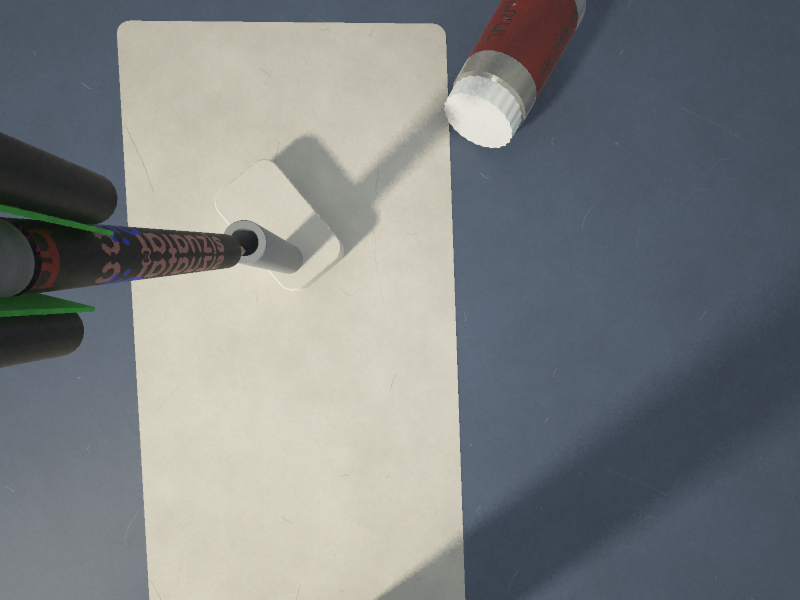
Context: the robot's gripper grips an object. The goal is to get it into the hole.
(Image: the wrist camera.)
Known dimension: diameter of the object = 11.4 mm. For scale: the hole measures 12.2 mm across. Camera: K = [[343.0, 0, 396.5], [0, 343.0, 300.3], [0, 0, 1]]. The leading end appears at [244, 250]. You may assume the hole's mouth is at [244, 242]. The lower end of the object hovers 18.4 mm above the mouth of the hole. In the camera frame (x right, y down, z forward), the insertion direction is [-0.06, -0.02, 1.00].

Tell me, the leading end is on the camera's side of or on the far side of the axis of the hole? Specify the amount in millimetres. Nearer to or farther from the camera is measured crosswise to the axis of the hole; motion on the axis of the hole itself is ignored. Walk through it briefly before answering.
Leading end at [244, 250], hole at [244, 242]
Gap along the axis ≈ 18.4 mm
Pushed straight in, it lands at [260, 255]
Its miss has a component of 19.8 px towards the camera
Scale that way ≈ 2.38 px/mm
Offset = 19.8 / 2.38 = 8.3 mm
Final answer: 8.3 mm to the camera's side
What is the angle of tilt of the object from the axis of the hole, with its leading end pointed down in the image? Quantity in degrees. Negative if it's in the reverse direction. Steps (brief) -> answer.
Leading end at [244, 250]
50 mm back along its center line: [153, 253]
If it were straight, that would be at [162, 224]
The difference has a component of 30.3 px down in the image
At about 4.27 px/mm, that's 30.3 / 4.27 = 7.1 mm
Its tail end leans asin(7.1 / 50) = 8° that way, so its leading end points up in the image
Final answer: -8
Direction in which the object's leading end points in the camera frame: [-0.02, -0.16, 0.99]
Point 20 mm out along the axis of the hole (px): [223, 234]
